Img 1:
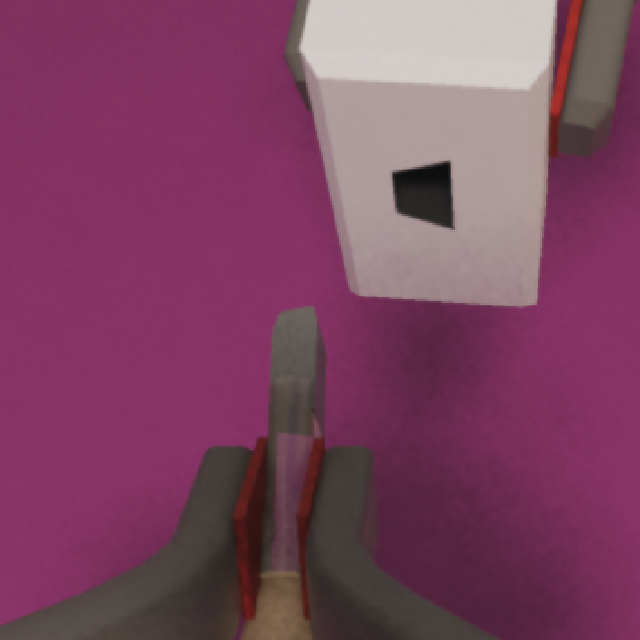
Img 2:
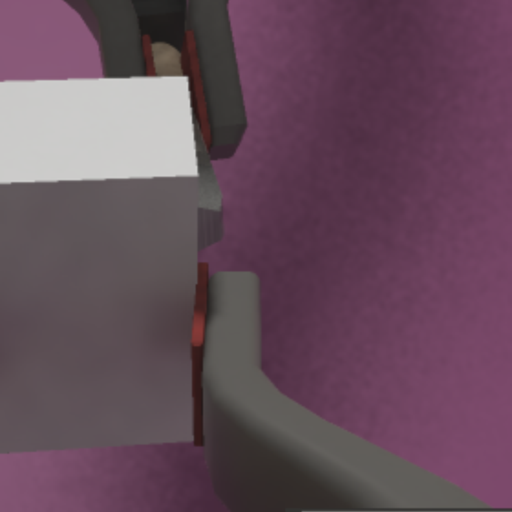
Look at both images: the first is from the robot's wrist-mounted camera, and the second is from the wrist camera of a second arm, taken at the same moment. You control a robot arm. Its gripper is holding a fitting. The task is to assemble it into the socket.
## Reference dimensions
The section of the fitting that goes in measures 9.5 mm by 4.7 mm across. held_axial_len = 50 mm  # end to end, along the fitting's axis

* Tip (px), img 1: (300, 319)
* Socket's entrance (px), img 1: (423, 195)
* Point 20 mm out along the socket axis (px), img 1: (397, 374)
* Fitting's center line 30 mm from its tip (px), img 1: (287, 607)
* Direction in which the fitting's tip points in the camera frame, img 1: [0.00, -0.95, 0.31]
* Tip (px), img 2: (206, 227)
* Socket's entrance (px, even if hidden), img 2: (92, 203)
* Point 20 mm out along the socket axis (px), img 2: (90, 89)
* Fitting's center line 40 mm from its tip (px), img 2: (158, 69)
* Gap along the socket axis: 8 mm
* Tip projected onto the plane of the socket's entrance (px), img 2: (211, 276)
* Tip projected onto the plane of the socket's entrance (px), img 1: (312, 255)

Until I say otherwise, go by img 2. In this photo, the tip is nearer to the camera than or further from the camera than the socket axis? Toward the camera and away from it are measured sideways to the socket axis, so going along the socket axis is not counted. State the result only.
Further

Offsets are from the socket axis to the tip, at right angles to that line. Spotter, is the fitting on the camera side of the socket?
No

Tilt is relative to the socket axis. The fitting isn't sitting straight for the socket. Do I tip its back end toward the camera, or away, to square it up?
Toward

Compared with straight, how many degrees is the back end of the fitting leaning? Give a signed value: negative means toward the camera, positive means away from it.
+8°

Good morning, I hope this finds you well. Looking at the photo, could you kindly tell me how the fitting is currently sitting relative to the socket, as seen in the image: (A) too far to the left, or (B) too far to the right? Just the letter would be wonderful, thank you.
B

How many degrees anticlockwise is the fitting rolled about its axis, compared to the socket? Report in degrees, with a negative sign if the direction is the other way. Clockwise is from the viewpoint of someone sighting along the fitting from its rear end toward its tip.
-2

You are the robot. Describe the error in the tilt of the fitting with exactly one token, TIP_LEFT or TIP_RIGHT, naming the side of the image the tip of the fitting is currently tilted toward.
TIP_RIGHT

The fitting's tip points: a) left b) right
b

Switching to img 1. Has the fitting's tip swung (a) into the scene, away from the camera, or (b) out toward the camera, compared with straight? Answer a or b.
b

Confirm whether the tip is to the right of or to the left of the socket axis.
Left

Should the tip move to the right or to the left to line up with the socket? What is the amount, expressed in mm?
Right, 10 mm
